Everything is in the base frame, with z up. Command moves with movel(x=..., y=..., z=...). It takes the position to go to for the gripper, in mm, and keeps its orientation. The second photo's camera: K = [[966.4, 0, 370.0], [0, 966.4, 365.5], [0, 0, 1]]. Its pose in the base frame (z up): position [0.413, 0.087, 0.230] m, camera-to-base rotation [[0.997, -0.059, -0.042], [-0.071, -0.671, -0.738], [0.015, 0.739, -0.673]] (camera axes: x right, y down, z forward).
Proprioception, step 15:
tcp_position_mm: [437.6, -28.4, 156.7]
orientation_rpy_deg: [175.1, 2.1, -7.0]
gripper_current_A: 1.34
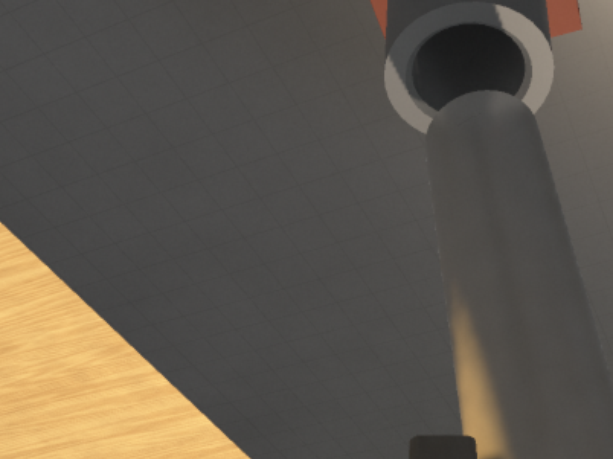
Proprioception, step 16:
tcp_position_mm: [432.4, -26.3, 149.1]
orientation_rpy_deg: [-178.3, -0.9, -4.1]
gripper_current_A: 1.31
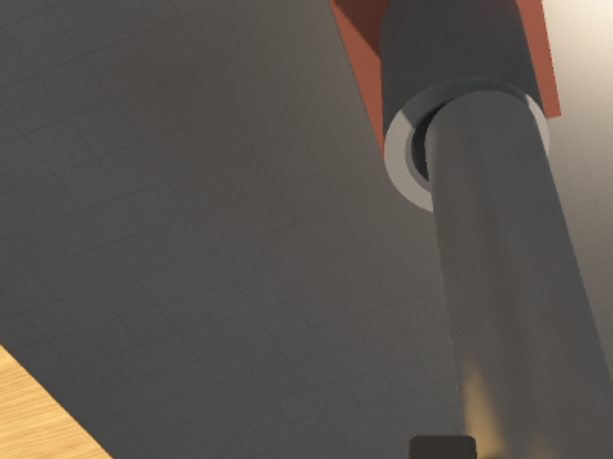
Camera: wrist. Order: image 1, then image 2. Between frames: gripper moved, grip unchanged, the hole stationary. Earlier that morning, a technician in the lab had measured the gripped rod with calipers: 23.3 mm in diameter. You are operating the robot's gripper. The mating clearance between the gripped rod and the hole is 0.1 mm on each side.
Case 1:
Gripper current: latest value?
1.31 A
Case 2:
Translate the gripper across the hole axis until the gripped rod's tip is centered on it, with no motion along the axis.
movel(x=429.7, y=-31.9, z=149.1)
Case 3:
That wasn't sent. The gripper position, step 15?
[437.6, -28.4, 156.7]
